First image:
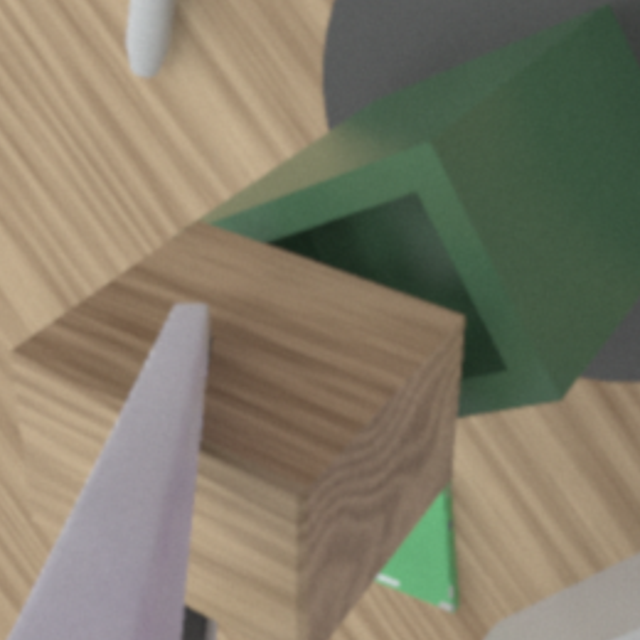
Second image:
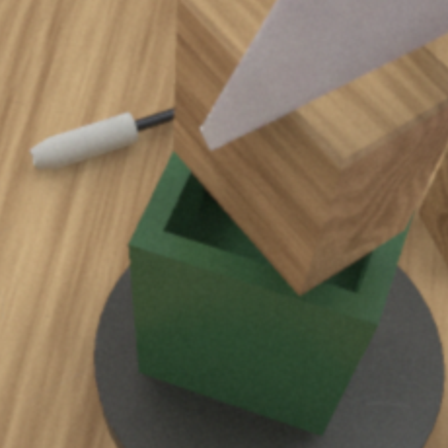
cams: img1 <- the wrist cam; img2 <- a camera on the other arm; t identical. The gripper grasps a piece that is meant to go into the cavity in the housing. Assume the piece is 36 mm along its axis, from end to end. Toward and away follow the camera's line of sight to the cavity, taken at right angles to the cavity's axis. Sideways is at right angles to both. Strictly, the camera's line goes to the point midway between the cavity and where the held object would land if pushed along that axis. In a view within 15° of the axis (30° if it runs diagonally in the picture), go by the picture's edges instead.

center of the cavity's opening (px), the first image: (349, 311)
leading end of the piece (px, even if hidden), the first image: (325, 343)
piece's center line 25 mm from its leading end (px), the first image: (211, 451)
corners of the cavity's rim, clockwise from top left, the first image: (211, 260), (416, 191), (508, 370), (293, 413)
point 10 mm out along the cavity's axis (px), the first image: (308, 348)
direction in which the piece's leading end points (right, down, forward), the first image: [0.51, -0.37, 0.77]
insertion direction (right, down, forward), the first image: [0.53, -0.37, 0.76]
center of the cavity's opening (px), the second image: (279, 211)
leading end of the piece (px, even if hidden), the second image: (285, 191)
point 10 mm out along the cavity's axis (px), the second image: (286, 178)
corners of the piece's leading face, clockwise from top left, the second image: (178, 153), (273, 101), (397, 231), (299, 292)
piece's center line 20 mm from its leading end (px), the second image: (304, 116)
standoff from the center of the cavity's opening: 7 mm
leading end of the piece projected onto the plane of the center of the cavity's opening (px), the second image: (280, 215)
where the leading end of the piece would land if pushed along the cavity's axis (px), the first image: (355, 316)
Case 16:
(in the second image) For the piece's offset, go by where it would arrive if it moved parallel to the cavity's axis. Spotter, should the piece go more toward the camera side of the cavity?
No
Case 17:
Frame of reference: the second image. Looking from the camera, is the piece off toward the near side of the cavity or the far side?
Near side
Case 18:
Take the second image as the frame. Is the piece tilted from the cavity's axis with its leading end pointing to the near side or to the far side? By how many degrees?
far side, 0.7°
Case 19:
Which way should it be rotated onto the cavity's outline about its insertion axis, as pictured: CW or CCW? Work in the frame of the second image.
CCW
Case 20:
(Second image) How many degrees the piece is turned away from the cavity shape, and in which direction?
34.1° clockwise
